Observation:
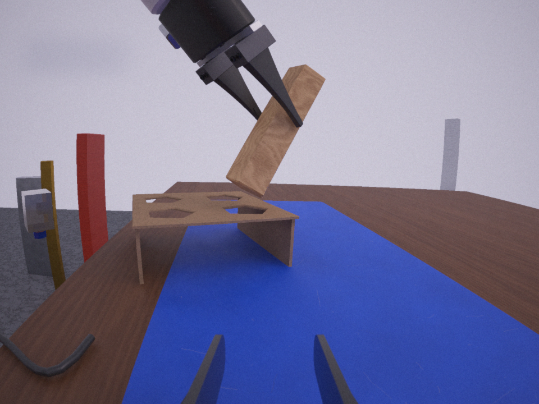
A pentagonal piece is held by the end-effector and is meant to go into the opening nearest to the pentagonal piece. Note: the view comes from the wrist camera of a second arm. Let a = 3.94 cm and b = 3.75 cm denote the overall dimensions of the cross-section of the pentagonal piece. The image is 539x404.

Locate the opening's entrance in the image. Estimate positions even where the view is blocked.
(245, 209)
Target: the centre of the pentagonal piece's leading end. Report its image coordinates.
(245, 188)
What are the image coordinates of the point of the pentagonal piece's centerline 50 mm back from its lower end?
(271, 140)
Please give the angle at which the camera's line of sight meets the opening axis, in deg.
78 deg
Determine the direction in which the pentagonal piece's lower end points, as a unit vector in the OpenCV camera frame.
[-0.47, 0.88, -0.10]
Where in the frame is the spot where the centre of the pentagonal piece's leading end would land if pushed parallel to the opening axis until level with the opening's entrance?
(244, 209)
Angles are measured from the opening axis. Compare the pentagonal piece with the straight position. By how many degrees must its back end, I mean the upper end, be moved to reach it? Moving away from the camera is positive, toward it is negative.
-14°
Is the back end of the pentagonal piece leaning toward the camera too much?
No
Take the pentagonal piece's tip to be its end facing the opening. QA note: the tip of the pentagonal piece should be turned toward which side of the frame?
Right
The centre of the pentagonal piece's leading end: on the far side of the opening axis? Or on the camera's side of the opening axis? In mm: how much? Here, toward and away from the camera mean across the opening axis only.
Unclear from this view: probably between 16.0 mm to the camera's side and 2.0 mm to the far side. A closer look or another angle would help.
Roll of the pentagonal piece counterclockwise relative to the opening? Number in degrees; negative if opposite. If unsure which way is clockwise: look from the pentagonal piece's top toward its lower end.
+10
